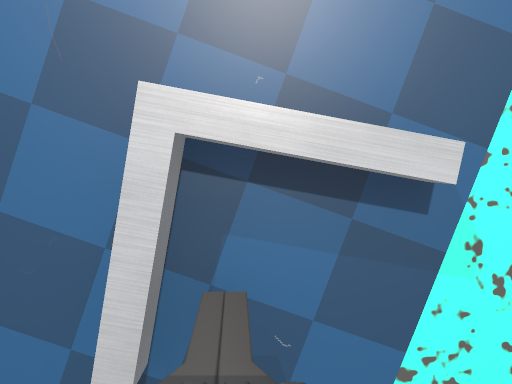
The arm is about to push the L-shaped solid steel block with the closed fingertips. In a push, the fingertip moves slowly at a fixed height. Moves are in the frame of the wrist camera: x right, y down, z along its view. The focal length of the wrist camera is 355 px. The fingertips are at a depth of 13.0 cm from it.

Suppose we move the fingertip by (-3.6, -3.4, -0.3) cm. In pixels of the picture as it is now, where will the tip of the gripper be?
(123, 216)

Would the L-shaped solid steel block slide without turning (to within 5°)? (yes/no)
no
